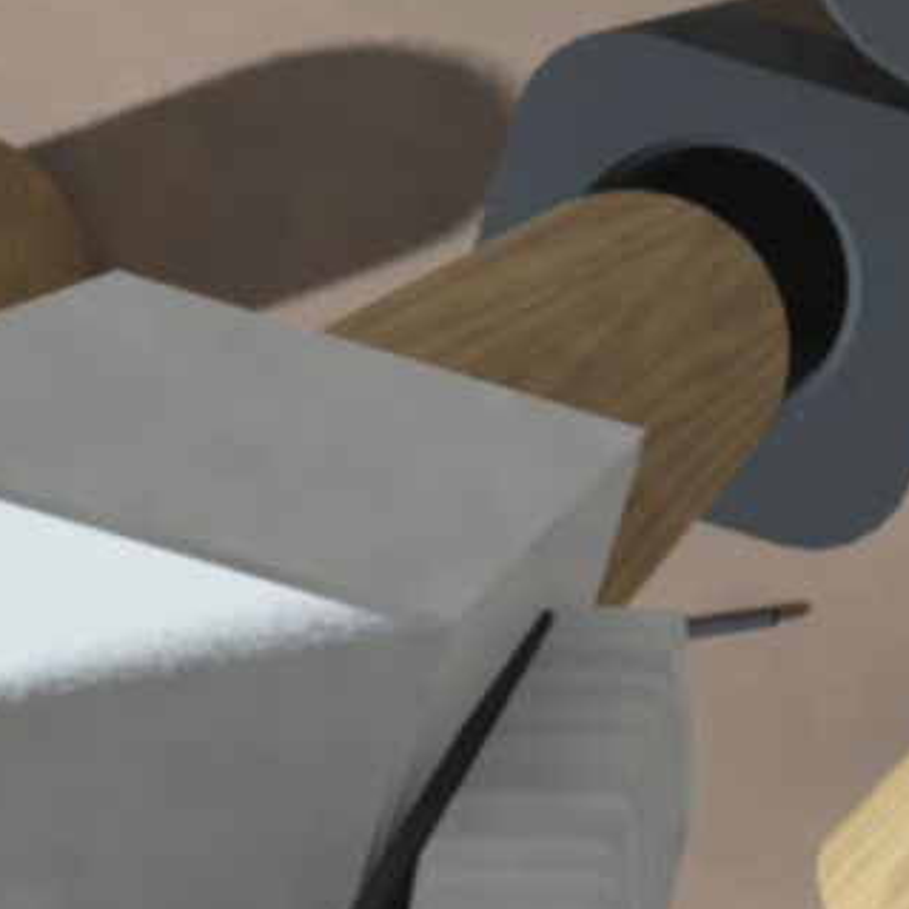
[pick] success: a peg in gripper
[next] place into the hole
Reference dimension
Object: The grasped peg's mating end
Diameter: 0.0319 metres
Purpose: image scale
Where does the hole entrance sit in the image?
(706,287)
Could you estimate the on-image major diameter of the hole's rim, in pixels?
282
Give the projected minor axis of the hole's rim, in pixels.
278
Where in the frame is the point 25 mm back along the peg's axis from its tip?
(540,421)
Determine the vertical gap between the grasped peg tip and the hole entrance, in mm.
29.1
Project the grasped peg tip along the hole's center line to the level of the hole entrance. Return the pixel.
(707,286)
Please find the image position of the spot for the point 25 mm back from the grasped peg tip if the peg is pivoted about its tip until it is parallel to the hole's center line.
(540,421)
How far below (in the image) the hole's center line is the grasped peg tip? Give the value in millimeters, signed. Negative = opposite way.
-0.1
